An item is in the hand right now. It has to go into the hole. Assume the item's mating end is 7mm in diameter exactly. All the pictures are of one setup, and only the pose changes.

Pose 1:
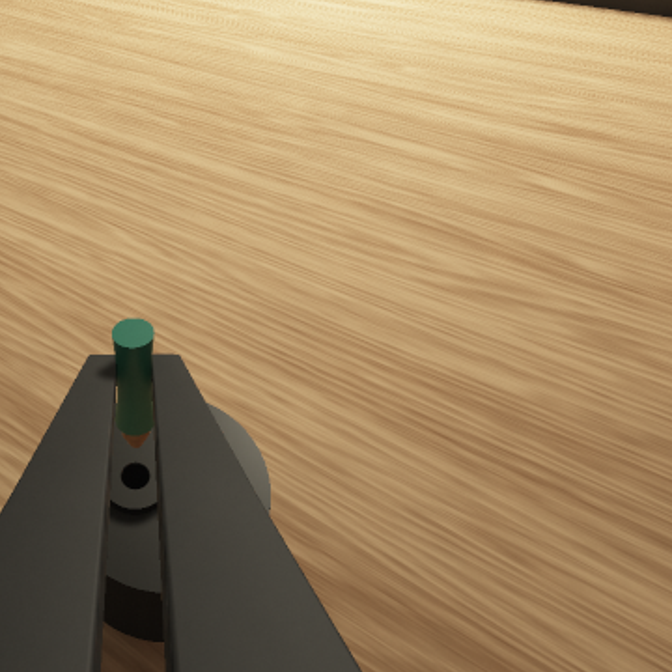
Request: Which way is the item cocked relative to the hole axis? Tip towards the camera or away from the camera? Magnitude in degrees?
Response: Towards, 2°
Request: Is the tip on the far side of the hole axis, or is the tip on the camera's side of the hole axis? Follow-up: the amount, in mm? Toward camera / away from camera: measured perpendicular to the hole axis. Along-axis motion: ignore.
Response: Camera's side, 6.5 mm
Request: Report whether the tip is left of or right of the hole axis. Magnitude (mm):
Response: Right, 0.2 mm
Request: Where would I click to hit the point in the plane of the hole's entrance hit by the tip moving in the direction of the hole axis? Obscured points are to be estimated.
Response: (135, 499)
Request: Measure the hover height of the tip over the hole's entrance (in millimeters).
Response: 19.5 mm

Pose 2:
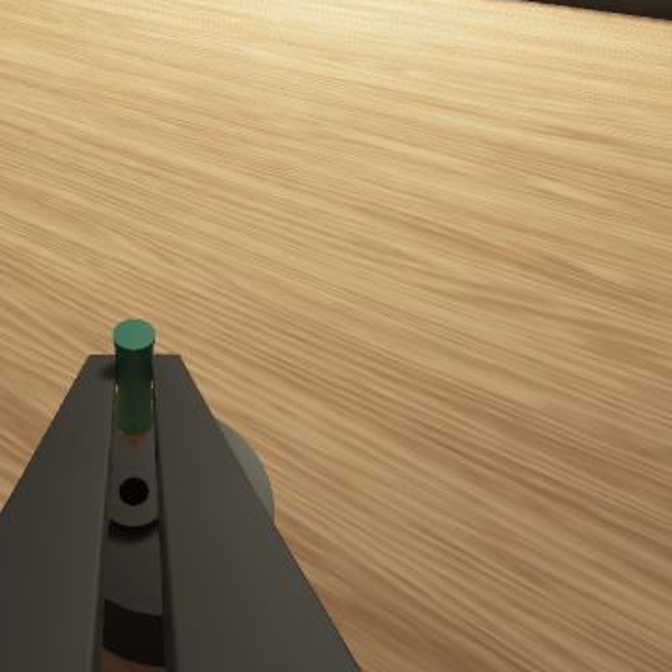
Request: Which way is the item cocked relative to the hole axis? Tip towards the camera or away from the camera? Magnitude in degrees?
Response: 0°
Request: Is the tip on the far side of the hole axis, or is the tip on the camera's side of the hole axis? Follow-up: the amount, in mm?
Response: 0.0 mm
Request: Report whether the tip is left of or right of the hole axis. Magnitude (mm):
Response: 0.0 mm
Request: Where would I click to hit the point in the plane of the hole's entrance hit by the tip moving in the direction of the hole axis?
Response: (133, 491)
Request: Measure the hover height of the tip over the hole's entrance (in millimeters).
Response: 16.9 mm

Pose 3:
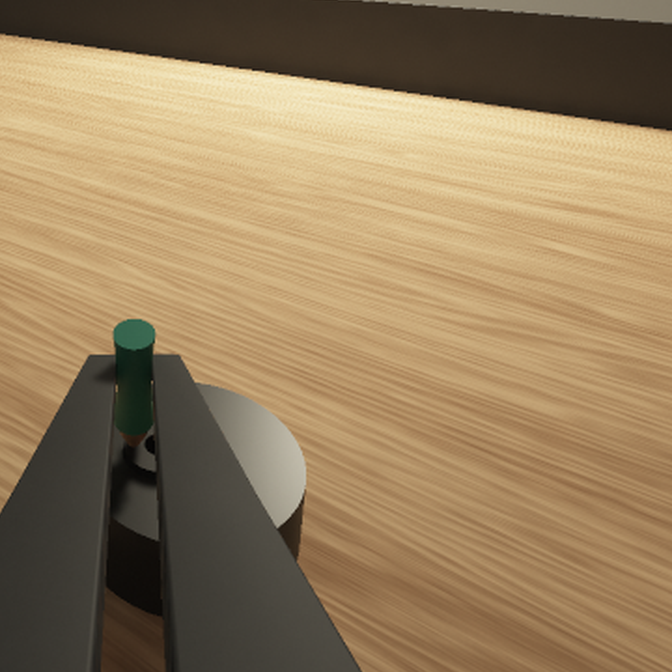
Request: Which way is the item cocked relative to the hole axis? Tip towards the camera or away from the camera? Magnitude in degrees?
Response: Away, 12°
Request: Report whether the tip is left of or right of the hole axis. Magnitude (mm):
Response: Left, 6.5 mm
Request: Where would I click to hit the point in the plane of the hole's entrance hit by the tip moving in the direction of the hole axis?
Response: (133, 442)
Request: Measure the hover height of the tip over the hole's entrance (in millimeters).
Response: 0.5 mm

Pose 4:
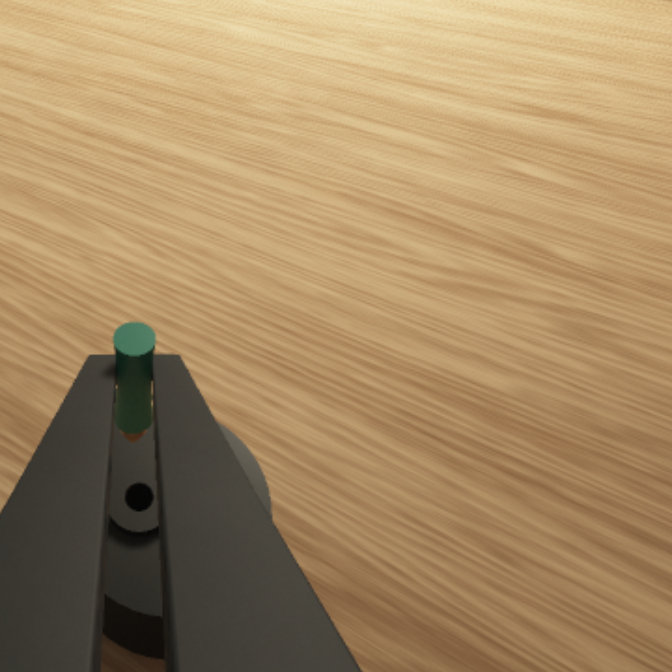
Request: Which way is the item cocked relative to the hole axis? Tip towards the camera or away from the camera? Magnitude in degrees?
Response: Away, 1°
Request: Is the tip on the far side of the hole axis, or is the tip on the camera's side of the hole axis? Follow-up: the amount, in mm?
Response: Camera's side, 3.0 mm
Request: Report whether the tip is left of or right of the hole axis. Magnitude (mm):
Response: Left, 1.7 mm
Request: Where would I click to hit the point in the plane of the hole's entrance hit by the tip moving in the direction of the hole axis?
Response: (132, 508)
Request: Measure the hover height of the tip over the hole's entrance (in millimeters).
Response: 27.3 mm

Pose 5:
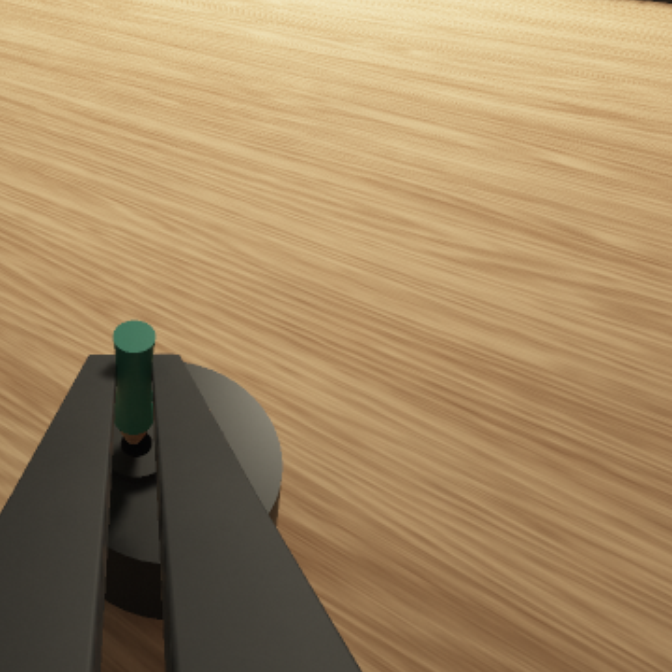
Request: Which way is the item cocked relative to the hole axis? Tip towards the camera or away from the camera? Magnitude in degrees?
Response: Away, 2°
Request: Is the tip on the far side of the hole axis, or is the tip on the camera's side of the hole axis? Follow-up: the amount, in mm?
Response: Far side, 1.0 mm
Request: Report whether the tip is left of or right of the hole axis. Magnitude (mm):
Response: Left, 0.7 mm
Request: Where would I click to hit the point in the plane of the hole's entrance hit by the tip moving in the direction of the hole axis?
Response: (133, 439)
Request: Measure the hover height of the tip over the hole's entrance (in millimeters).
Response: 0.2 mm

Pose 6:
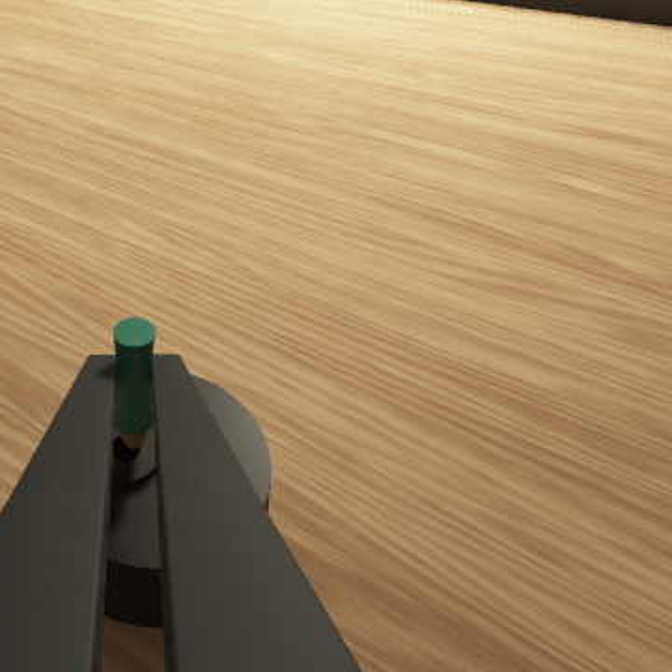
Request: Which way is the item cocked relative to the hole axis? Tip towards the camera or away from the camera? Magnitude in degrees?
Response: 0°
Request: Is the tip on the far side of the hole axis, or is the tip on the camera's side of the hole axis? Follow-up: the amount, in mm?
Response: Camera's side, 0.1 mm
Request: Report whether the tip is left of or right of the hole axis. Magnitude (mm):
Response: Right, 2.2 mm
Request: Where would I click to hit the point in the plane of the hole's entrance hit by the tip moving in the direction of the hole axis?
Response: (133, 448)
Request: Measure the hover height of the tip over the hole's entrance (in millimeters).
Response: 1.6 mm

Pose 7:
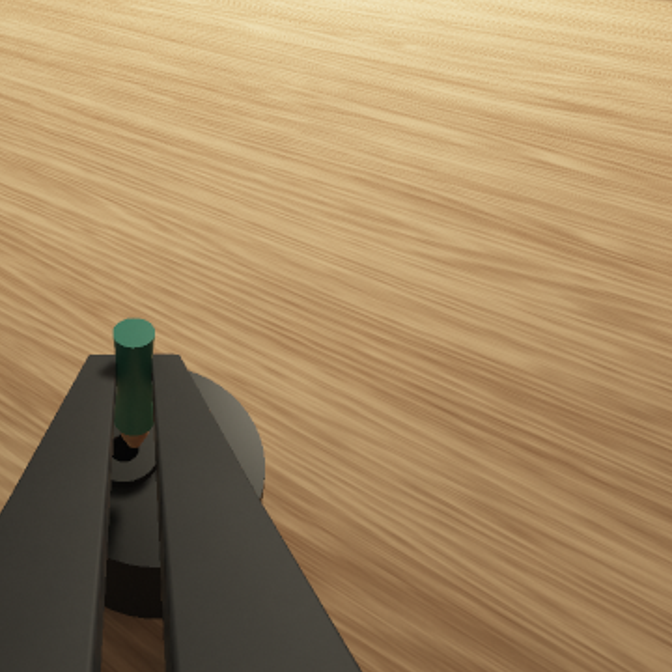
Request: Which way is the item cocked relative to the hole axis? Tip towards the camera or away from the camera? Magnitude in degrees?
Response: Towards, 3°
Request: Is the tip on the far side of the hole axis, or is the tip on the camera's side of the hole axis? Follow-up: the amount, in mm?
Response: Camera's side, 3.8 mm
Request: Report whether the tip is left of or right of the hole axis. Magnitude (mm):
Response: Right, 2.6 mm
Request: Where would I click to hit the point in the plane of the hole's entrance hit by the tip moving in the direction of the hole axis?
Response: (134, 461)
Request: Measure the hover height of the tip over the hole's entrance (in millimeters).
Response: 6.5 mm

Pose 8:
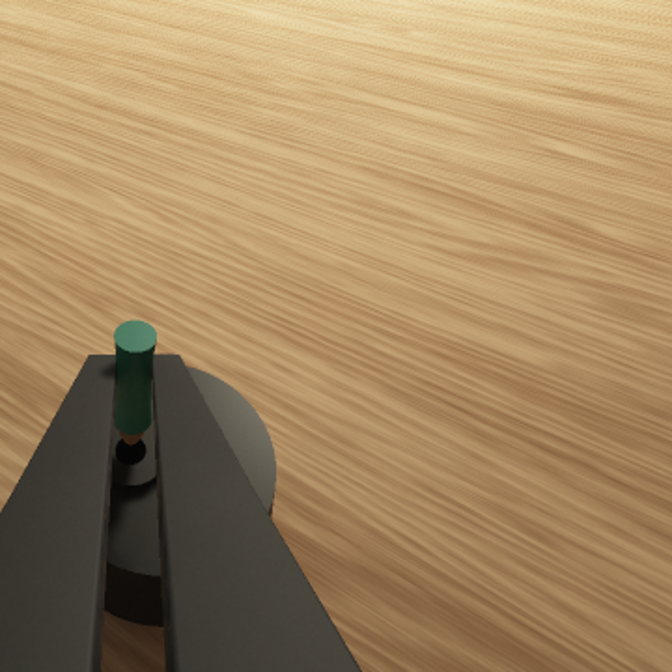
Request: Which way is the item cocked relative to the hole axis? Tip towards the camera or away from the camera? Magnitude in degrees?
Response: Towards, 1°
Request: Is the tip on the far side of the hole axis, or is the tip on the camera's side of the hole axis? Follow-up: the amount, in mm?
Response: Far side, 1.6 mm
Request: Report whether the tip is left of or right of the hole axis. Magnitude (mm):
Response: Right, 0.1 mm
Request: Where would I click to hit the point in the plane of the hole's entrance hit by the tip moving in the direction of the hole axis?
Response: (130, 444)
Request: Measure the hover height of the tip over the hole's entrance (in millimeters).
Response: 1.8 mm
